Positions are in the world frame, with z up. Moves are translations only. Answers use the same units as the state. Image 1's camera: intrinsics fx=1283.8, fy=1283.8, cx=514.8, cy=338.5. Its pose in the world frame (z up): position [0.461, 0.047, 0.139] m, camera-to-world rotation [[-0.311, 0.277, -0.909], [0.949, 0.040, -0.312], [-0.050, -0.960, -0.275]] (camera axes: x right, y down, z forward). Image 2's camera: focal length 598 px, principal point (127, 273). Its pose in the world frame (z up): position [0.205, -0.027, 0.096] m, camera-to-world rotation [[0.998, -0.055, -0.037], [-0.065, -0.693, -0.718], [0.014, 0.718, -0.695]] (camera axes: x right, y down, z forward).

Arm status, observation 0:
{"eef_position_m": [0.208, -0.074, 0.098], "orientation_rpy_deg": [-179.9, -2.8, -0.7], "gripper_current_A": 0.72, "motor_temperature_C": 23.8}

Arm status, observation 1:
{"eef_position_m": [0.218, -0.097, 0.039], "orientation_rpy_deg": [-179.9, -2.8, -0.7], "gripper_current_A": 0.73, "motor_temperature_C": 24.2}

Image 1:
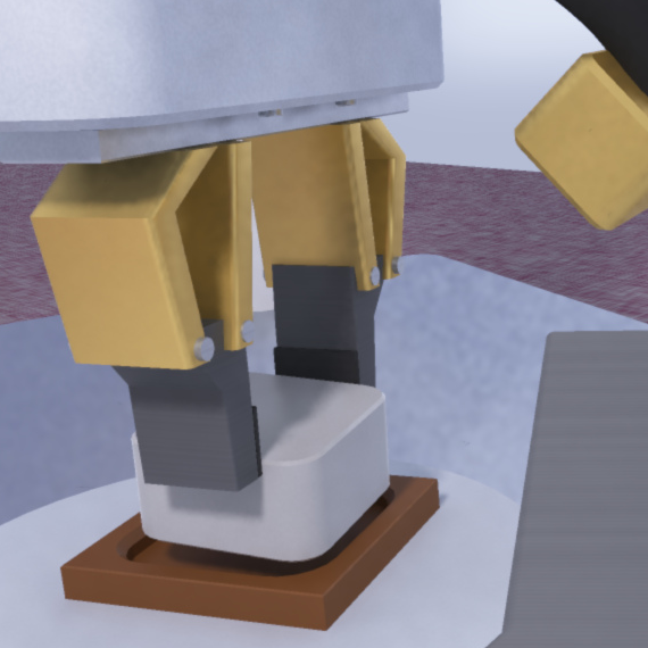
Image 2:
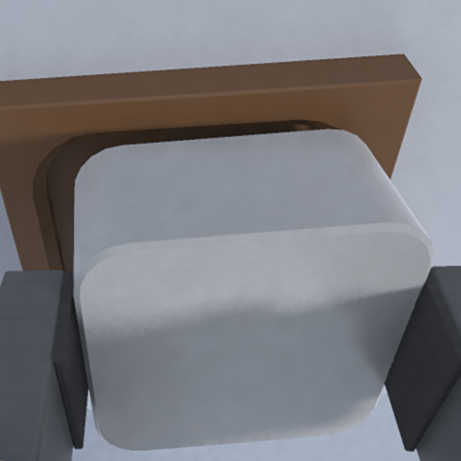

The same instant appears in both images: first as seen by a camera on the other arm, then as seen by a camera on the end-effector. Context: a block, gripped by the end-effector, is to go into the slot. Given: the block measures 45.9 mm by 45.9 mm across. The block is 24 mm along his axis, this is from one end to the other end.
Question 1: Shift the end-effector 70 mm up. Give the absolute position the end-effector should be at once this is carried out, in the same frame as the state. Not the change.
[0.218, -0.097, 0.109]
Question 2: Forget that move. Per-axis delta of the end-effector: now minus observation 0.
[0.010, -0.023, -0.059]
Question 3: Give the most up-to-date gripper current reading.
0.73 A
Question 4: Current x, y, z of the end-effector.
[0.218, -0.097, 0.039]
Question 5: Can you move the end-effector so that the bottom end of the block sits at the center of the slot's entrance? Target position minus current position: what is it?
[-0.003, -0.005, -0.005]
